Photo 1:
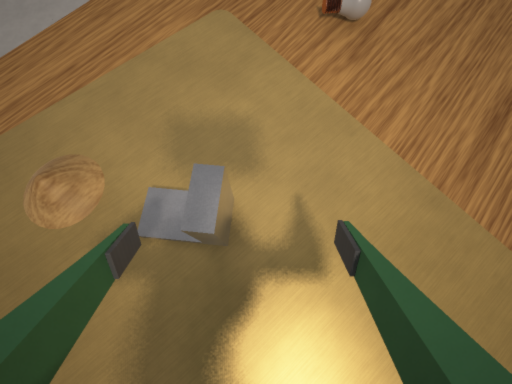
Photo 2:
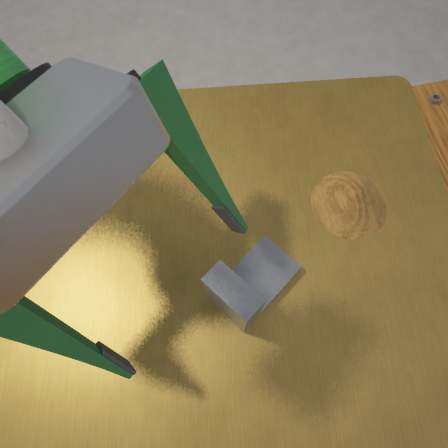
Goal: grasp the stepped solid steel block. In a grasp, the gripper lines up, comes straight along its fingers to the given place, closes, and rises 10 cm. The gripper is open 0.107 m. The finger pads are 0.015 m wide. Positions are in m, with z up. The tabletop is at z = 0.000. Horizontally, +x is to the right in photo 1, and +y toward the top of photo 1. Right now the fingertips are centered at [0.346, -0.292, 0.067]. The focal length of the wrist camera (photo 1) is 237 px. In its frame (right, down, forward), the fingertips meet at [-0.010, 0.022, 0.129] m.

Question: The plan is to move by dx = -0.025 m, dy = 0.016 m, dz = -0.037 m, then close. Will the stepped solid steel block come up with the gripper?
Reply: Yes

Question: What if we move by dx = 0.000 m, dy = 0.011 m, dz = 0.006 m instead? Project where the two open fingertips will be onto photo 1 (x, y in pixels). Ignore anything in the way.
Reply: [136, 211] and [336, 209]

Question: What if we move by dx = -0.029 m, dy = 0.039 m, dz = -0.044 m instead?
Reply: [135, 191] and [274, 189]

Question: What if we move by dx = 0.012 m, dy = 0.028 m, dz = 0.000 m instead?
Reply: [167, 184] and [351, 182]

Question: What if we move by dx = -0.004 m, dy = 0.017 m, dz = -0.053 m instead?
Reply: [169, 222] and [306, 220]

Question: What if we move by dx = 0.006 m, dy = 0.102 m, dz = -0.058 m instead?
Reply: [192, 130] and [309, 129]

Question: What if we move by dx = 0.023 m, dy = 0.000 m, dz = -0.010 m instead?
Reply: [186, 236] and [368, 234]
